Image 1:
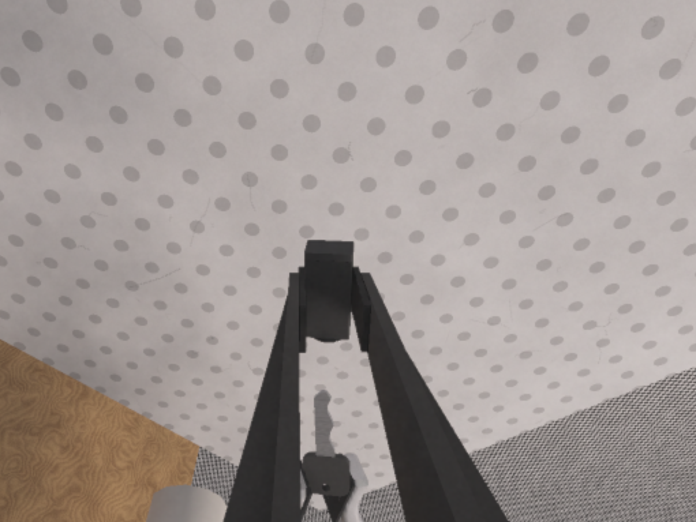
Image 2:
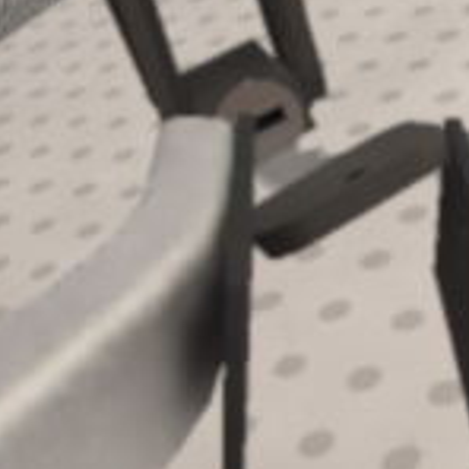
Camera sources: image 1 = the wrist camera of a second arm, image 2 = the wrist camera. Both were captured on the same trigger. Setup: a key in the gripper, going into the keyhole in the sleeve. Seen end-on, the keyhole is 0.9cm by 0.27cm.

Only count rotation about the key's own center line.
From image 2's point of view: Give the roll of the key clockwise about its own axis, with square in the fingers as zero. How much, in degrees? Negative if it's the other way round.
-31

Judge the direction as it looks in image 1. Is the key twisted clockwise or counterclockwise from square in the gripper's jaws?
Clockwise

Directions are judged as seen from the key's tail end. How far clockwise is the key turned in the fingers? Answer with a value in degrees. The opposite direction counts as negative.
-31
